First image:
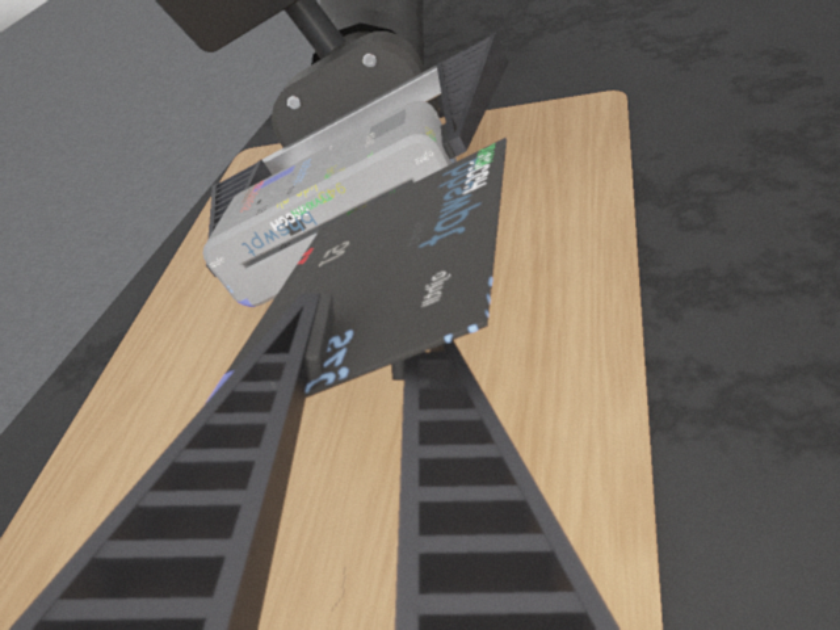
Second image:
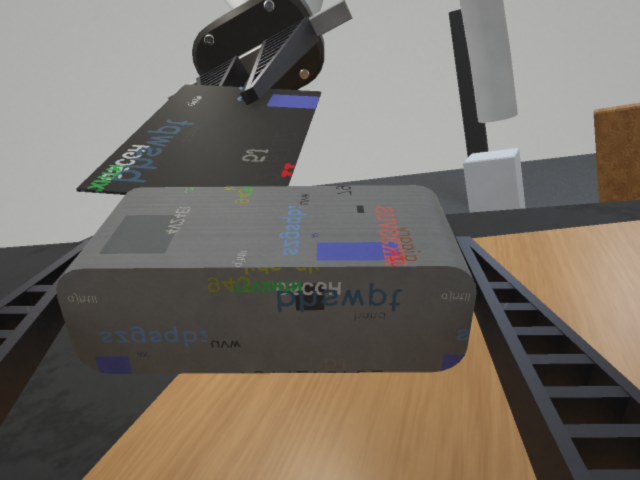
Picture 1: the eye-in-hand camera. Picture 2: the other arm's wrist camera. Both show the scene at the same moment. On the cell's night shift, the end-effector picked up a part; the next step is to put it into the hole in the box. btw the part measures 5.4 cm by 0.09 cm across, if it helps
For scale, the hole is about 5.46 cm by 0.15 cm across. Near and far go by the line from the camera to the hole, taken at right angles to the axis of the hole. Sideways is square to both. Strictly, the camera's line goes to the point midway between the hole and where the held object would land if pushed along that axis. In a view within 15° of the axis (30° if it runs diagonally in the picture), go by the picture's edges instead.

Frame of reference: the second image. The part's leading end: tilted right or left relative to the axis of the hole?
Left
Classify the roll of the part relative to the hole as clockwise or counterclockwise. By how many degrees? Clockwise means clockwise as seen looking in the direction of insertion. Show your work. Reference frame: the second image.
Across its leading end, its midline runs from (81, 190) to (275, 204)
Matched to the hole, that would run from (81, 193) to (275, 202)
So it's rolled about 2° counterclockwise
So: 2 degrees counterclockwise
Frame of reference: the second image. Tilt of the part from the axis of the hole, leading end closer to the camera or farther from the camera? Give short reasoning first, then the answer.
Leading end at (176, 197)
50 mm back along its center line: (228, 123)
If it were straight, that would be at (212, 134)
The difference has a component of 16.4 px closer to the camera
At about 2.82 px/mm, that's 16.4 / 2.82 = 5.8 mm
Its tail end leans asin(5.8 / 50) = 7° that way, so its leading end points farther from the camera
So: Farther
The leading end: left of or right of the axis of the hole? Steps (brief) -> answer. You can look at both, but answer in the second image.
Leading end at (176, 197), hole at (282, 225)
Gap along the axis ≈ 10.3 mm
Pushed straight in, it lands at (166, 216)
Its miss has a component of 113.0 px left
Scale that way ≈ 4.25 px/mm
Offset = 113.0 / 4.25 = 26.6 mm
So: Left
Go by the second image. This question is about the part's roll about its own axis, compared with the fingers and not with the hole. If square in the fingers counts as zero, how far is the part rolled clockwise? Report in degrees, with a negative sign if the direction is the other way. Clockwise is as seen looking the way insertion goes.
-28
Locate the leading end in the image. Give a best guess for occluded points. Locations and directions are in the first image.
(408, 186)
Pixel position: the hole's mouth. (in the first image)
(325, 226)
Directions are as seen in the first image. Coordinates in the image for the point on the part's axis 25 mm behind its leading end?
(391, 225)
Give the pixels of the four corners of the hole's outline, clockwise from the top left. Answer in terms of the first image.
(244, 264), (409, 181), (412, 186), (247, 268)
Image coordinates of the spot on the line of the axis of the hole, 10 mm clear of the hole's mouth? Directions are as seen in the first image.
(321, 242)
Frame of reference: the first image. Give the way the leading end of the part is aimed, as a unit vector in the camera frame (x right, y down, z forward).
[0.13, -0.50, 0.85]
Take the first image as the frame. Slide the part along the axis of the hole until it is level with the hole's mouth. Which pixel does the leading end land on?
(409, 172)
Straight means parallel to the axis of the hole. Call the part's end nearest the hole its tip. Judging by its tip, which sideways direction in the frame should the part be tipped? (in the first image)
Left
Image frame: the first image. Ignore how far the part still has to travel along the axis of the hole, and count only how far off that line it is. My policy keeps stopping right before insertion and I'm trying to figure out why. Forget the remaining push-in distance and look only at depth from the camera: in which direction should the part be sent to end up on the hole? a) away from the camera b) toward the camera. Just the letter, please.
a
